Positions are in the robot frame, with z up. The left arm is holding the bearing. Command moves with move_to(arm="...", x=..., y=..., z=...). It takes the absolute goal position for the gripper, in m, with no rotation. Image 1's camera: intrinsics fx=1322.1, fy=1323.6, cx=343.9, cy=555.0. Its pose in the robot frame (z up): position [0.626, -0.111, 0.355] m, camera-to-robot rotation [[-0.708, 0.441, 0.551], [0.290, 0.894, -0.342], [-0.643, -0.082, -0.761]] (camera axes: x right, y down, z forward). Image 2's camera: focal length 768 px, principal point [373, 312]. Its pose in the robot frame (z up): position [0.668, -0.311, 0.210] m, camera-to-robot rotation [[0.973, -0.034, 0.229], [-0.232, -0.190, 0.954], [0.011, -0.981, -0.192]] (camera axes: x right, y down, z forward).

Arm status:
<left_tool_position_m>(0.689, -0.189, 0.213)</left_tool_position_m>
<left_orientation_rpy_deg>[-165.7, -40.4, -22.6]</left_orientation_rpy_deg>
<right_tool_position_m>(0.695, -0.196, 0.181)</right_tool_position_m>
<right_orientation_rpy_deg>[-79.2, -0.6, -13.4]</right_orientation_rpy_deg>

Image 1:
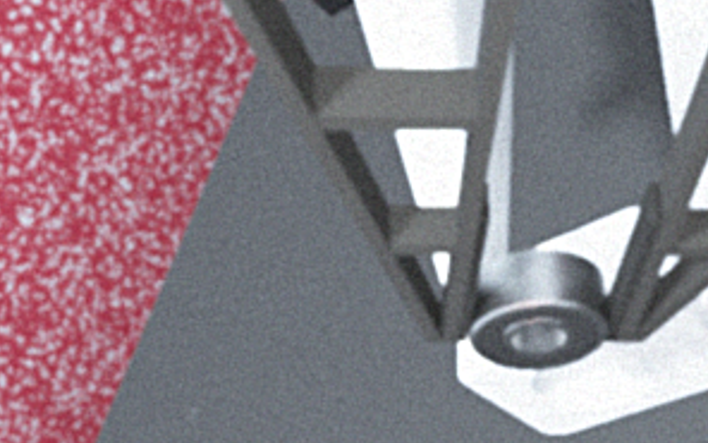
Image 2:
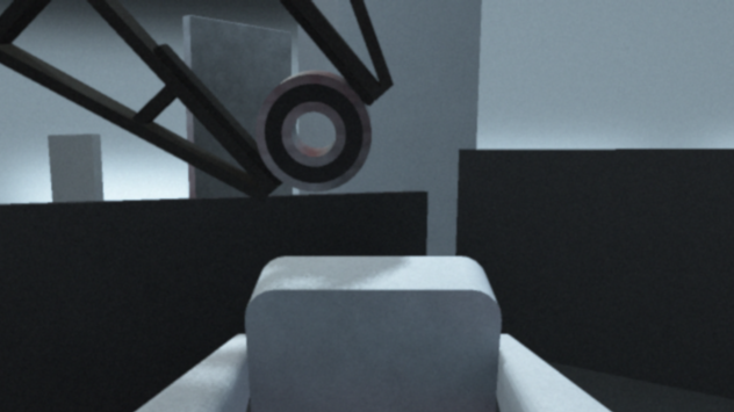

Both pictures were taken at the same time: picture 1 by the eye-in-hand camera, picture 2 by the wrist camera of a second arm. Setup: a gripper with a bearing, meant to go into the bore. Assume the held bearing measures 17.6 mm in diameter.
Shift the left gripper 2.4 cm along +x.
move_to(arm="left", x=0.713, y=-0.189, z=0.213)
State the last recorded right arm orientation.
[-79.2, -0.6, -13.4]
